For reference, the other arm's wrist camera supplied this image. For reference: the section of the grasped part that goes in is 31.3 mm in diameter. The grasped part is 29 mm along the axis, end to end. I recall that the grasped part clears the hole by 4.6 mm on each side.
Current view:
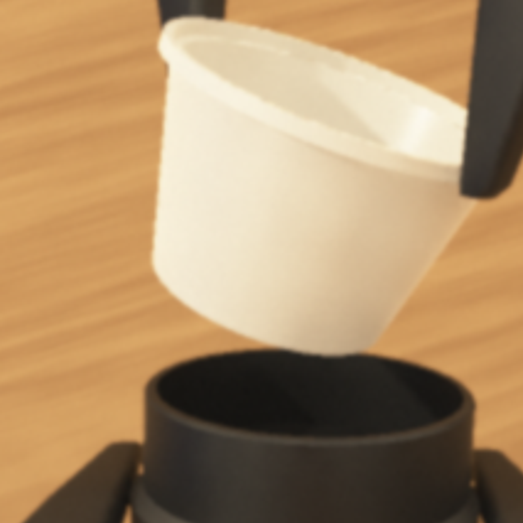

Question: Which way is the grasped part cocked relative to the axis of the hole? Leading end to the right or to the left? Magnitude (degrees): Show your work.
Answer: Leading end at (268, 291)
20 mm back along its center line: (320, 153)
If it were straight, that would be at (274, 139)
The difference has a component of 46.5 px to the right
At about 7.88 px/mm, that's 46.5 / 7.88 = 5.9 mm
Its rear end leans asin(5.9 / 20) = 17° that way, so its leading end points to the left
=> 17 degrees left

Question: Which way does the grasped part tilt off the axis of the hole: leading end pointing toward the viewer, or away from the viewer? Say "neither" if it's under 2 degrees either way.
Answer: Away
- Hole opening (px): (310, 387)
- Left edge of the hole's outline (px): (156, 382)
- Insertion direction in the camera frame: [-0.05, 0.99, 0.17]
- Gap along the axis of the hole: 12.6 mm
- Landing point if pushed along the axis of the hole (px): (265, 384)
